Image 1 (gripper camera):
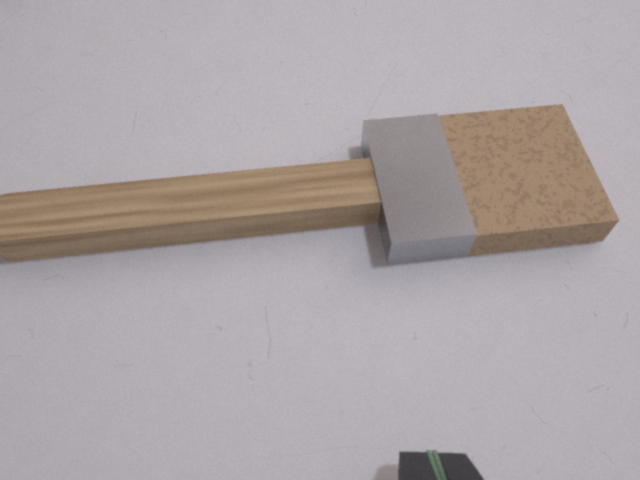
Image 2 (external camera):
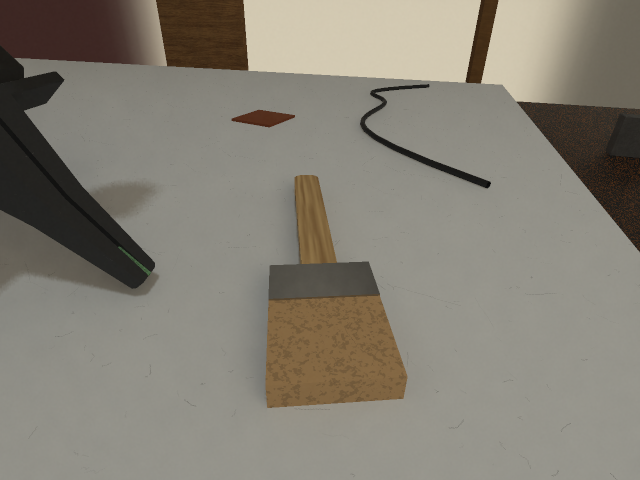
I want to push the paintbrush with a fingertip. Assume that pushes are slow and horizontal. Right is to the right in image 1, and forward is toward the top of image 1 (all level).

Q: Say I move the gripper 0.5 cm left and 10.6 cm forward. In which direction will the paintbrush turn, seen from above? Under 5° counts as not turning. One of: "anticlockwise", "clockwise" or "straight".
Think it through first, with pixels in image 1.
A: The push goes from (430, 462) to (384, 138).
In image 1, it goes mostly up.
The center of mass is at (364, 191).
The push's line passes right of the center of mass.
Pushing up, right of the center of mass, turns it counterclockwise.
Answer: anticlockwise
